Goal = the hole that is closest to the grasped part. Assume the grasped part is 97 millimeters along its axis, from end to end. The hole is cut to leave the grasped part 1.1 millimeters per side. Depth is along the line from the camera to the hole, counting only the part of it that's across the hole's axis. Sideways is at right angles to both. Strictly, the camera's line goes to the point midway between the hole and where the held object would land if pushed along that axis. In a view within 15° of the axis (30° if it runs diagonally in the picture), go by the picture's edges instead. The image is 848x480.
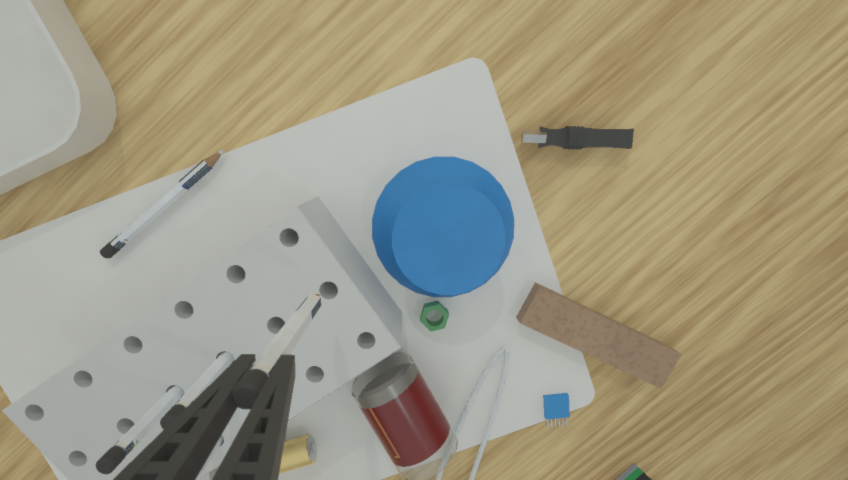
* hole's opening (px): (328, 290)
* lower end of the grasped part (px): (318, 294)
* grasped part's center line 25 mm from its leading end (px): (307, 310)
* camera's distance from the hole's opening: 23.9 cm
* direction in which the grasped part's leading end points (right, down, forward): [-0.04, -0.14, 0.99]
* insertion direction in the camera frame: [-0.04, -0.19, 0.98]
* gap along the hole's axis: 22.9 mm
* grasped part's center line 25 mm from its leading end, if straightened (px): (307, 313)
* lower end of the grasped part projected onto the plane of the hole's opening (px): (327, 280)
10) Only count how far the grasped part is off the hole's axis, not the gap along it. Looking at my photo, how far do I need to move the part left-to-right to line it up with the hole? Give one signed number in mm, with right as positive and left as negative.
+3.0 mm
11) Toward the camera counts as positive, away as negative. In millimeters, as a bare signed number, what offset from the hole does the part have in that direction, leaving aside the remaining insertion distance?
4.2
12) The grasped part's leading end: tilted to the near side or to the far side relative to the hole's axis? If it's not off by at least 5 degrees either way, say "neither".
neither
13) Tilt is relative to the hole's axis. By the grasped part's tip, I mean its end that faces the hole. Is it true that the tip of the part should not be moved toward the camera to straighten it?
No
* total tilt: 2.5 degrees
